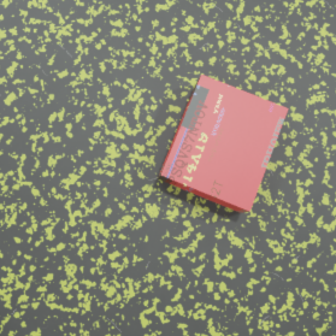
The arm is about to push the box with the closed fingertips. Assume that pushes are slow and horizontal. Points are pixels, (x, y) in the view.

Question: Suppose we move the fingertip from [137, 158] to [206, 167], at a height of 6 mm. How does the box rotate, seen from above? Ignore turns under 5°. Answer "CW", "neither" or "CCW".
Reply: CCW
